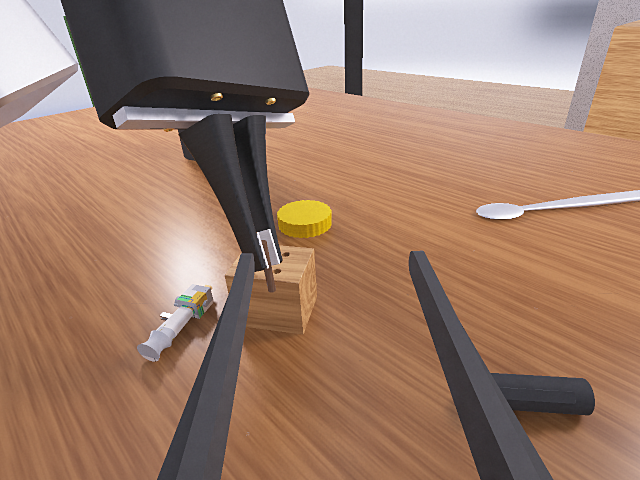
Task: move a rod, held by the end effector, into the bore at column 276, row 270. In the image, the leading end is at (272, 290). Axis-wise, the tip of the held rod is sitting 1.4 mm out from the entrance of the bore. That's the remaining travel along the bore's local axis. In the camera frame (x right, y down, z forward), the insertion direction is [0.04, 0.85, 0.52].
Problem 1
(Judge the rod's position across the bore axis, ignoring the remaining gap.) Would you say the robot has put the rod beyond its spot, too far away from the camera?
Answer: No

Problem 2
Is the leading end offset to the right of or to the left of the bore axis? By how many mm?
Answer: 3.8 mm left

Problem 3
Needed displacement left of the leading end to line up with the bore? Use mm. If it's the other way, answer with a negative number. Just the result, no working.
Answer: -3.8

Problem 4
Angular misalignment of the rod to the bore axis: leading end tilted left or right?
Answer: Right

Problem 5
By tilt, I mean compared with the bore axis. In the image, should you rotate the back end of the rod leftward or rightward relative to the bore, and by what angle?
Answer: Rightward, 3°
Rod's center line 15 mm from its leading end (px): (267, 266)
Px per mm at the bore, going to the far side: 1.0
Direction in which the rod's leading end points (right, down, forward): [0.10, 0.85, 0.52]
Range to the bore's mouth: 22.7 cm
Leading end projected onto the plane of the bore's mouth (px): (272, 292)
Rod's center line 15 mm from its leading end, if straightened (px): (268, 266)
